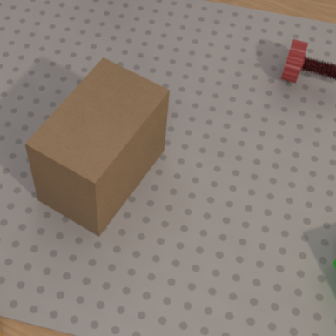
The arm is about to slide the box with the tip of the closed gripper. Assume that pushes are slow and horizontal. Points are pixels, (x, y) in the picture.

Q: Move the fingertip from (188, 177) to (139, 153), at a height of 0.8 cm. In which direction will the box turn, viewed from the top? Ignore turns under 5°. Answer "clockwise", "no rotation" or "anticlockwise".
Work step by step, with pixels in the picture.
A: In the picture, it goes mostly left.
The center of mass is at (101, 147). Projected to the push's height, it's at (102, 170).
The push's line passes above the center of mass.
Pushing left, above the center of mass, turns it counterclockwise.
Answer: anticlockwise
